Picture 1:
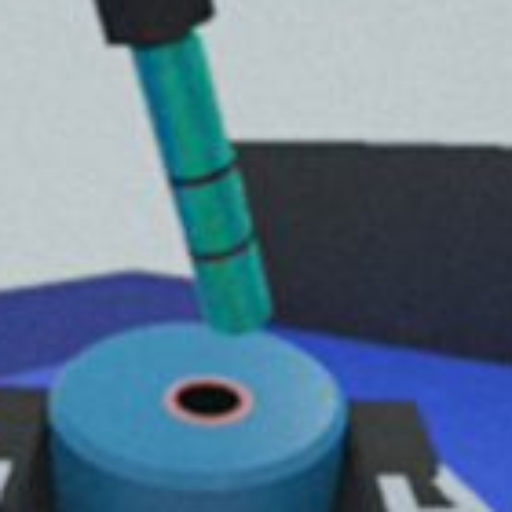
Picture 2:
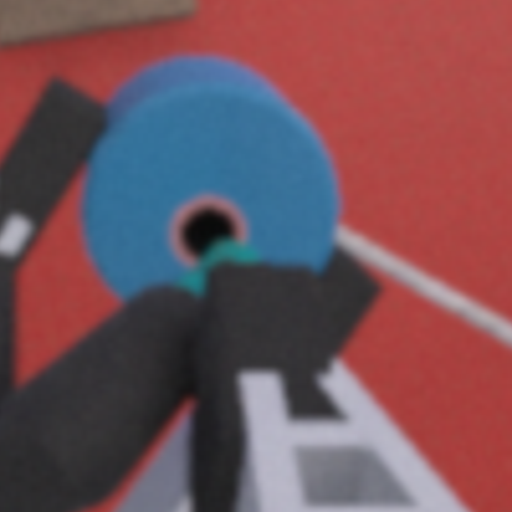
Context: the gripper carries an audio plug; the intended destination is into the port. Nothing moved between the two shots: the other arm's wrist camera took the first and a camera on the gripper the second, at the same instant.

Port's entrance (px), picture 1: (208, 399)
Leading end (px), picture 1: (240, 323)
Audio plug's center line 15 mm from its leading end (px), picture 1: (204, 186)
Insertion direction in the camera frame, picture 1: [-0.03, 0.92, 0.39]
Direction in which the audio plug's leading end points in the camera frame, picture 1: [0.25, 0.85, 0.46]
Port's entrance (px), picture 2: (208, 234)
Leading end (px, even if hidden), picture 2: (235, 266)
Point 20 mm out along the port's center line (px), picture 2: (221, 282)
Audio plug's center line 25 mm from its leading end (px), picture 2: (182, 322)
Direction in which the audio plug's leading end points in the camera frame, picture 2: [0.34, -0.03, 0.94]
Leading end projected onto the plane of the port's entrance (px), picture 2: (228, 245)
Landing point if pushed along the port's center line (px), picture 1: (235, 400)
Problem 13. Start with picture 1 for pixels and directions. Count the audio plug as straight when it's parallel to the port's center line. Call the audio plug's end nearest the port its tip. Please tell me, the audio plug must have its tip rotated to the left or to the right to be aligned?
To the left.
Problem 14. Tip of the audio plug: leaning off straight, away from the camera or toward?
Away
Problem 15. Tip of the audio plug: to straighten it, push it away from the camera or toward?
Toward
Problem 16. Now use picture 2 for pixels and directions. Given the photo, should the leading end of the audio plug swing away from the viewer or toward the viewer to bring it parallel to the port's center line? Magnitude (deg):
8° toward
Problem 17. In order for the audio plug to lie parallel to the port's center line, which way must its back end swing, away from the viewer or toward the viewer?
Away
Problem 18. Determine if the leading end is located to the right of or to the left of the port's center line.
Right
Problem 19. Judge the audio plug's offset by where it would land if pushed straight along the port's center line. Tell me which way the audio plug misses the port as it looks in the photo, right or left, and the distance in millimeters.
Right, 2 millimeters
